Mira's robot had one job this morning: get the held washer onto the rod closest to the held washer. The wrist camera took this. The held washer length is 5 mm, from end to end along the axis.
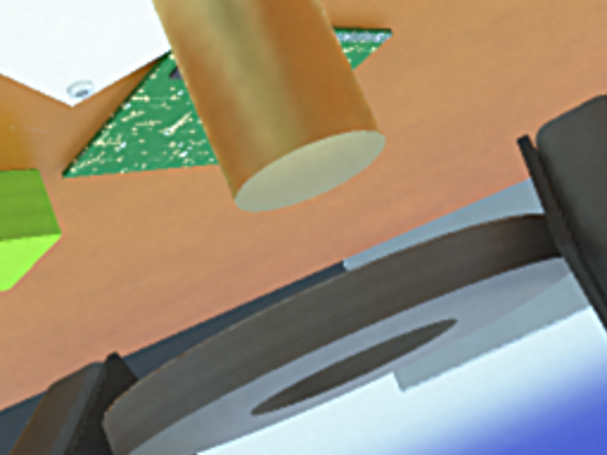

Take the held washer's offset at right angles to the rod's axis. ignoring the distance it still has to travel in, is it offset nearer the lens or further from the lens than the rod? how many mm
nearer the lens, 16.5 mm

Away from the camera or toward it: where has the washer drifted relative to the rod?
Toward it

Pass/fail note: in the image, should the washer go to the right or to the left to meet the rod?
To the right
